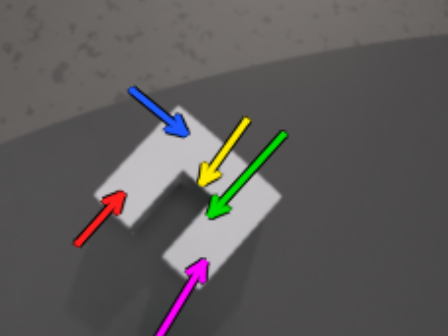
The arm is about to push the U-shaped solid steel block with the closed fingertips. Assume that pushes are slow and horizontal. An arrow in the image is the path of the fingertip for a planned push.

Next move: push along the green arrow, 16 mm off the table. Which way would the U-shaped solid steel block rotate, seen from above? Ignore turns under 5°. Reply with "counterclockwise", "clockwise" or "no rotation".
clockwise
